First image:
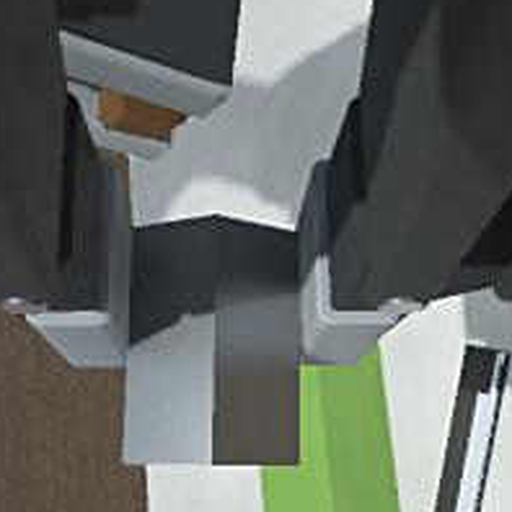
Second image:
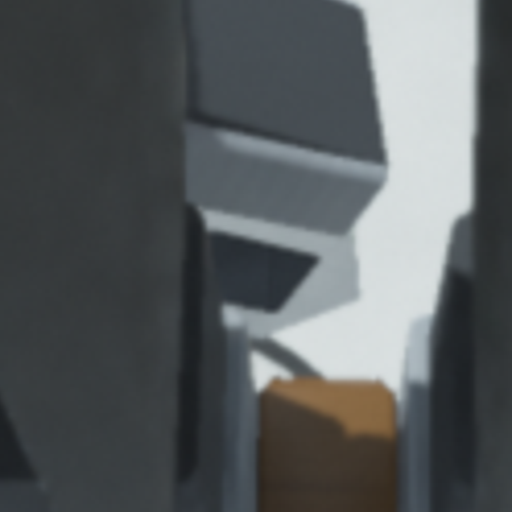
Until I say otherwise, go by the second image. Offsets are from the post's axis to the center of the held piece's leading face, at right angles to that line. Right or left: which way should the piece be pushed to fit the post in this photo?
It should be pushed to the right.

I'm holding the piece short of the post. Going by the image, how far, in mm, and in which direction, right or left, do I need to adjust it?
8.7 mm, right

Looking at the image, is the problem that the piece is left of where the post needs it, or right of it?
It's left of it.

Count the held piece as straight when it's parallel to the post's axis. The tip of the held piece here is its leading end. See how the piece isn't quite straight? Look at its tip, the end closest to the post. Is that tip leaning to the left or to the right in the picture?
Right

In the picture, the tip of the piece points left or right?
right

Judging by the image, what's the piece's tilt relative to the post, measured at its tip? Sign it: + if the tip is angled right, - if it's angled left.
3°

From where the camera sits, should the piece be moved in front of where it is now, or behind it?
in front

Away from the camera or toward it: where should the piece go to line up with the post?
Toward it

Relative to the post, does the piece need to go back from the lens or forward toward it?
Forward toward the lens, 10.5 mm.
